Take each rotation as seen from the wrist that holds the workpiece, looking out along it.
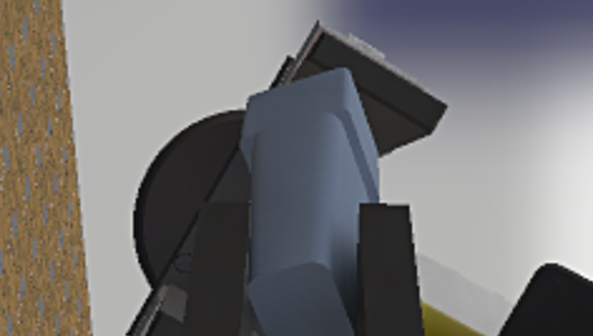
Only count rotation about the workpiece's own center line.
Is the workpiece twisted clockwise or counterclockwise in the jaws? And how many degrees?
19.6° counterclockwise
